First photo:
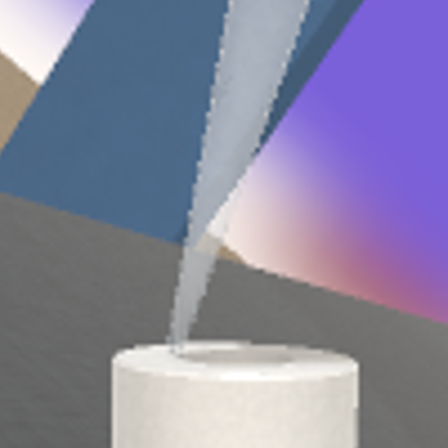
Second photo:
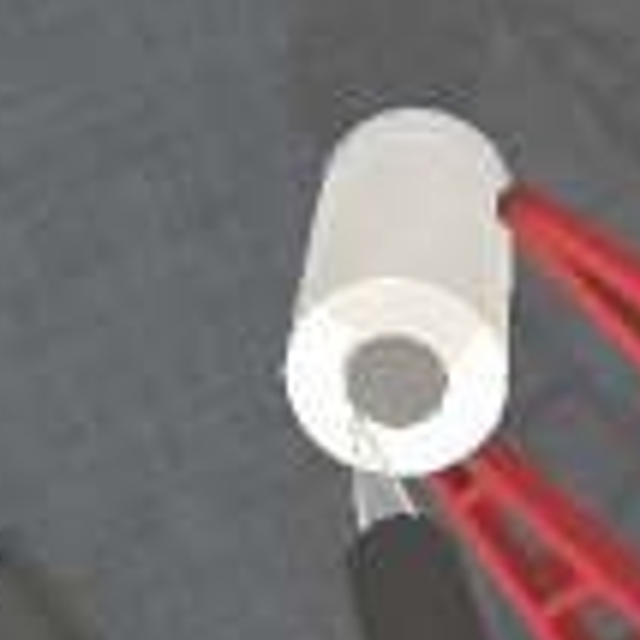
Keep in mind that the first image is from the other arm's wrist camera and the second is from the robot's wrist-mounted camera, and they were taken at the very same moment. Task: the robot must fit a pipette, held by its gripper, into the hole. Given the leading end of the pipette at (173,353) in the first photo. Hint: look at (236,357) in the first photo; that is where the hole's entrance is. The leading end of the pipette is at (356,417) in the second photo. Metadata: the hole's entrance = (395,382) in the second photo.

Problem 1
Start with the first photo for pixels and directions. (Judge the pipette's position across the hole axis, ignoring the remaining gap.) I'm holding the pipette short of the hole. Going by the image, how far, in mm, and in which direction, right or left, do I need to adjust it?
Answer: 6 mm, right
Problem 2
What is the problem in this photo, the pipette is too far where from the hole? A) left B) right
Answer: A
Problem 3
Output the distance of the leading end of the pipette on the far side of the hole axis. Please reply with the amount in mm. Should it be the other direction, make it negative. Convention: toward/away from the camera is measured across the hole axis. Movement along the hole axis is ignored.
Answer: 0
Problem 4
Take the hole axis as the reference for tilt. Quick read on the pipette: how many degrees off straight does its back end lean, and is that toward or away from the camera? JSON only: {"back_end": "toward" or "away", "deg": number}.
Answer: {"back_end": "toward", "deg": 2}
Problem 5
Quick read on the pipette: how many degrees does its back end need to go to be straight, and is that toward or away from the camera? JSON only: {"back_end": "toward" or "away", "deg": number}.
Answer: {"back_end": "away", "deg": 2}
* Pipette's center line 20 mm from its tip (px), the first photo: (231,139)
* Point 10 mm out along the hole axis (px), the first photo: (239,249)
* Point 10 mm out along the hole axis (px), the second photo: (389,433)
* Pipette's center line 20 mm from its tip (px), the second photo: (380,497)
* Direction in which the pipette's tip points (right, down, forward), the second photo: [-0.17, -0.53, 0.83]
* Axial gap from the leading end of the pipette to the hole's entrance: 0 mm
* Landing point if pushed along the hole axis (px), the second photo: (356,416)
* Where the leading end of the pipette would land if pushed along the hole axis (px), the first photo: (173,356)
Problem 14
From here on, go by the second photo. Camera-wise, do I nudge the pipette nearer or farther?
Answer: nearer
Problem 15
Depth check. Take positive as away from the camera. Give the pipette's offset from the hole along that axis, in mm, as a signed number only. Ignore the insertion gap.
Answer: +5
